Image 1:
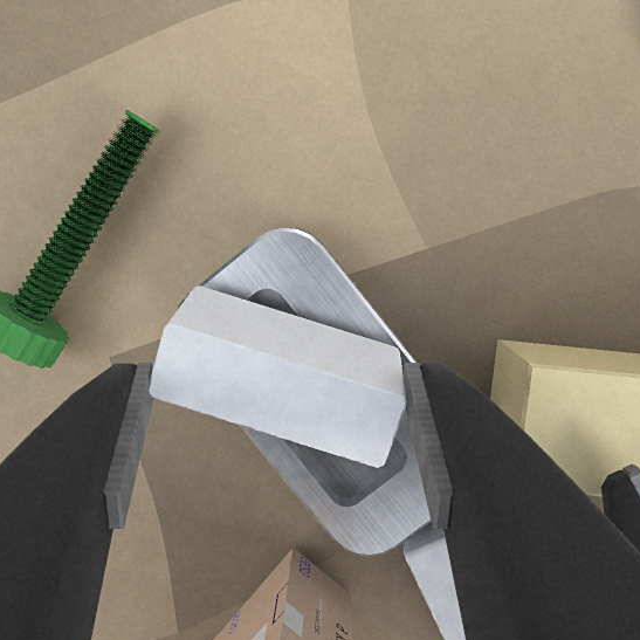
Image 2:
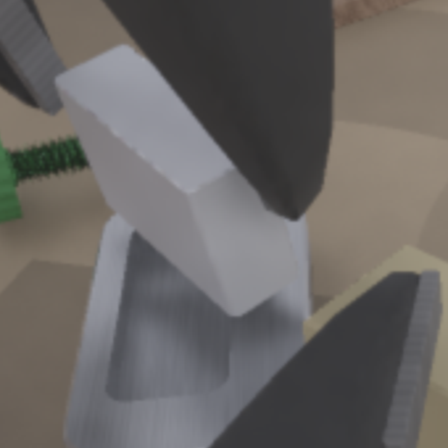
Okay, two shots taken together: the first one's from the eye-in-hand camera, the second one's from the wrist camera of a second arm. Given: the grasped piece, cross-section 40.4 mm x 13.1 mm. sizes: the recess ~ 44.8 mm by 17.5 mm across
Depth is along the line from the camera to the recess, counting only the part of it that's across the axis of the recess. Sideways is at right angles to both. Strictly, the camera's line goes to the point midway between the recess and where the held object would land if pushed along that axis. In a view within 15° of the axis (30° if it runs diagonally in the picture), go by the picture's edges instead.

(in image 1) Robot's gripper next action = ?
Tilt the grasped piece's tail end 9° up in the image, pivoting on its leading end. Twist it 34° clockwise, as seen from its tail end. Move the grasped piece 3 mm right and 11 mm down in the image. Then push it straight in.
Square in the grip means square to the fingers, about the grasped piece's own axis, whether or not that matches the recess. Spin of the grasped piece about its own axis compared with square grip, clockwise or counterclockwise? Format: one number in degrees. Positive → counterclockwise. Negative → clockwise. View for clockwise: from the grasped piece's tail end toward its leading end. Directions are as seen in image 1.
-17
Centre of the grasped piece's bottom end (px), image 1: (288, 348)
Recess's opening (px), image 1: (307, 399)
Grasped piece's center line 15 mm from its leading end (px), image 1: (281, 374)
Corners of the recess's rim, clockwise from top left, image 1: (199, 337), (269, 280), (414, 460), (343, 514)
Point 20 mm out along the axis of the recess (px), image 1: (303, 421)
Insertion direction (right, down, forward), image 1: [0.07, -0.13, 0.99]
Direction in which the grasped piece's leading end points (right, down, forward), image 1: [0.09, -0.29, 0.95]
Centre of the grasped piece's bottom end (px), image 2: (200, 238)
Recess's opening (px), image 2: (176, 300)
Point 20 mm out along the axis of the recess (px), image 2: (155, 198)
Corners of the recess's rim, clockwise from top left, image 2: (132, 224), (236, 216), (228, 391), (102, 404)
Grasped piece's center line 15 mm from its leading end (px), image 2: (175, 169)
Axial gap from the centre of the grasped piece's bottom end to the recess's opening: 4 mm
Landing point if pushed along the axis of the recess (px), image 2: (204, 259)
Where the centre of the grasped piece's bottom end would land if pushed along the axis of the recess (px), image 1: (289, 344)
